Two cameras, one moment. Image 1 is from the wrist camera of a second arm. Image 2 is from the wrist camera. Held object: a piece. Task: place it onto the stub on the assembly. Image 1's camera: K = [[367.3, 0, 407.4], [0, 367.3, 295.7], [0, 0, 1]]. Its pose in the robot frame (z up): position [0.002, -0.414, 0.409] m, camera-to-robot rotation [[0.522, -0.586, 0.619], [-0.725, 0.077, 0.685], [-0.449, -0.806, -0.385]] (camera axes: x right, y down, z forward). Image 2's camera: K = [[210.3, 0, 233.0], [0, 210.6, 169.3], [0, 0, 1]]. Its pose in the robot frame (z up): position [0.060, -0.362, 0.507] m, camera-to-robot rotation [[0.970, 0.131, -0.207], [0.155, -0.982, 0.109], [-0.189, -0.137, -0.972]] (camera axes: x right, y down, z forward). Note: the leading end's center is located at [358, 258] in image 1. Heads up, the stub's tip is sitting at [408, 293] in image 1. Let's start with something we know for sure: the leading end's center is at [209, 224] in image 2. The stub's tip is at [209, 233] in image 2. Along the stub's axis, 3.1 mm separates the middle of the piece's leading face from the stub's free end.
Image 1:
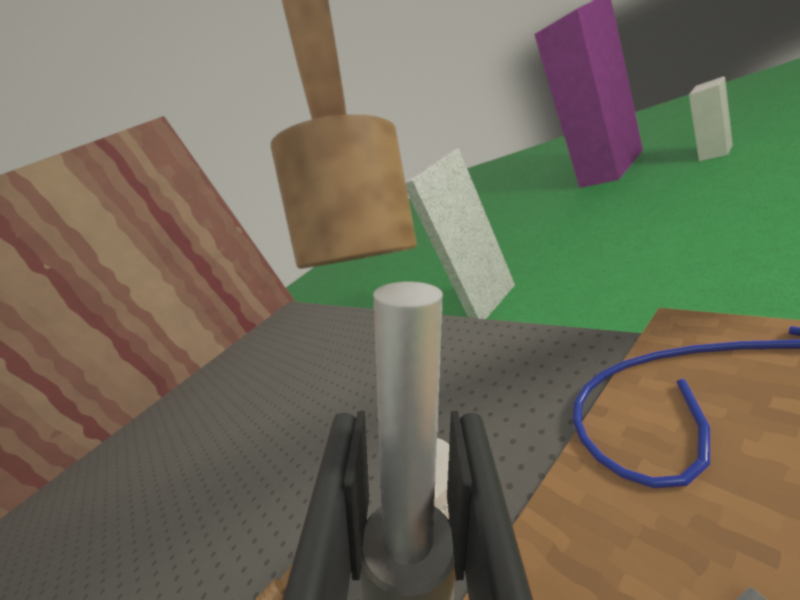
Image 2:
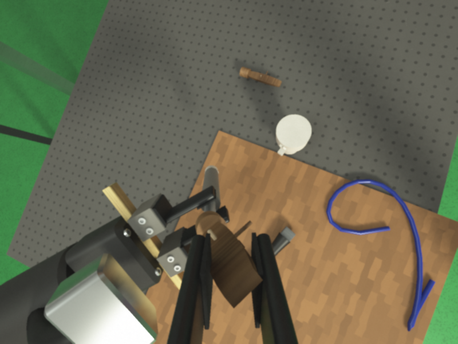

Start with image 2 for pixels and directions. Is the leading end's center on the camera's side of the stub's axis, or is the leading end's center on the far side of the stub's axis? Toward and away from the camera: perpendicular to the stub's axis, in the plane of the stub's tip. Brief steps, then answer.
Image 2: leading end at [209, 224], stub at [209, 233]
Image 1: leading end at [358, 258], stub at [408, 293]
Let g be the gap along the axis, d the offset away from image 2's camera, and s the offset to the right in image 2
s ≈ -0.1 mm
In image 2 it looks -4.5 mm out along the axis: 0.51 g + 0.86 d = -4.5
In image 1 it looks 4.2 mm out along the axis: 0.93 g - 0.19 d + 0.3 s = 4.2
Solving: g = 3.1 mm, d = -7.1 mm
So: Camera's side
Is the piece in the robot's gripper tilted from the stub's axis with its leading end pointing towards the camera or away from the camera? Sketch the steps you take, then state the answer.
Leading end at [209, 224]
50 mm back along its center line: [227, 258]
If it were straight, that would be at [205, 307]
The difference has a component of 41.8 px towards the camera
At about 2.89 px/mm, that's 41.8 / 2.89 = 14.5 mm
Its rear end leans asin(14.5 / 50) = 17° that way, so its leading end points away from the camera
So: Away
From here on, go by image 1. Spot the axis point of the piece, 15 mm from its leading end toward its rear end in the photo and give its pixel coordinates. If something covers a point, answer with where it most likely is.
[332, 129]
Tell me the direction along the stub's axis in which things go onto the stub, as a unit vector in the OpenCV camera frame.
[0.00, 0.93, 0.37]
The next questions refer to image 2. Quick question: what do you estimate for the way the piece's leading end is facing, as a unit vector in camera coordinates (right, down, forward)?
[-0.22, 0.05, 0.97]
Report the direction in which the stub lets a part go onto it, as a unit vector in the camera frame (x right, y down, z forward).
[-0.09, -0.24, 0.97]
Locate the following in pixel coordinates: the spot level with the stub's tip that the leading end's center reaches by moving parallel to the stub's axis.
[209, 221]
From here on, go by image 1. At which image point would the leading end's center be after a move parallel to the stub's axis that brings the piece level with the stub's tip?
[359, 282]
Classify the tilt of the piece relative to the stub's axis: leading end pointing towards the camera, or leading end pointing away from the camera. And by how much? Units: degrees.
16 deg towards
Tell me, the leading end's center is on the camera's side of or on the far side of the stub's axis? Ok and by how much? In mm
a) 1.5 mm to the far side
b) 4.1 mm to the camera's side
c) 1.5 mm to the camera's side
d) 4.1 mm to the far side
d
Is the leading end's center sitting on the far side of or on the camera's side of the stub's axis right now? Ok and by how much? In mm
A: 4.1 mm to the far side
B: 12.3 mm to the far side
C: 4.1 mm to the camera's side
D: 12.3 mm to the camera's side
A
